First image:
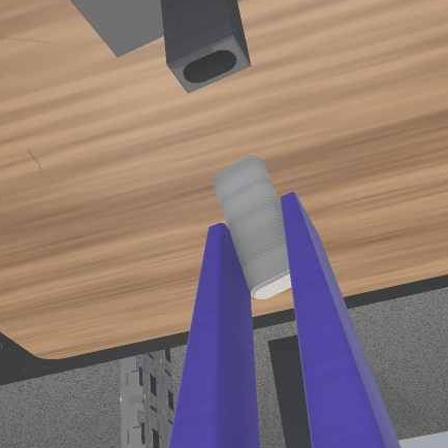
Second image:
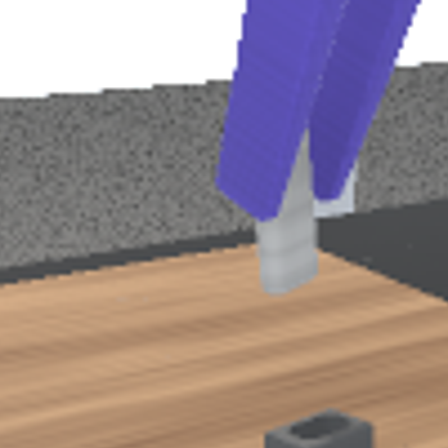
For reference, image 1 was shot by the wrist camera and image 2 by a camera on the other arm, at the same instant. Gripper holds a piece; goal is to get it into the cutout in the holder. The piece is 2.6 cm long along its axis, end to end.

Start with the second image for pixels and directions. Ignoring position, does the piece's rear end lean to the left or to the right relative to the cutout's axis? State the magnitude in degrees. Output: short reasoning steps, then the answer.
Tip at (290, 283)
10 mm back along its center line: (285, 222)
If it were straight, that would be at (292, 219)
The difference has a component of 6.9 px to the left
At about 6.78 px/mm, that's 6.9 / 6.78 = 1.0 mm
Its rear end leans asin(1.0 / 10) = 6° that way, so its tip points to the right
Answer: 6° left

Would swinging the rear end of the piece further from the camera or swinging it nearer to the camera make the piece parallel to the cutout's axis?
Further

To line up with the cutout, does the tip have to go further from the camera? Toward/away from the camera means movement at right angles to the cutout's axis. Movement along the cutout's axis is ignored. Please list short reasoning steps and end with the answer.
The second image: tip at (290, 283), cutout at (320, 426)
The first image: tip at (236, 170), cutout at (209, 67)
Let g be the gap along the axis, d the offset away from the second image's camera, and s the offset to the right in the second image
s ≈ -5.3 mm
In the second image it looks 21.6 mm out along the axis: 0.92 g + 0.39 d = 21.6
In the first image it looks 2.1 mm across the axis (right is positive): -0.47 d - 0.88 s = 2.1
Solving: g = 21.2 mm, d = 5.5 mm
Answer: No

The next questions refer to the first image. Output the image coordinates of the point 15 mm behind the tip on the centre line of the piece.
(260, 231)

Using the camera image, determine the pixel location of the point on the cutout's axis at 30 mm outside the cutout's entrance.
(228, 186)

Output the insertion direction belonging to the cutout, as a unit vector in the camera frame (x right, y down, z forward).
[-0.11, -0.79, 0.60]

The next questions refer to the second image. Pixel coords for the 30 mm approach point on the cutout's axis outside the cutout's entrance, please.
(328, 237)

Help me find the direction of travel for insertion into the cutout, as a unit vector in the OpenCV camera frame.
[-0.05, 0.94, 0.33]

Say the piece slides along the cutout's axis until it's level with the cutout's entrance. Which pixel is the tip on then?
(286, 411)

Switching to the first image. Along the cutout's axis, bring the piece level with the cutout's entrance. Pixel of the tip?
(223, 91)
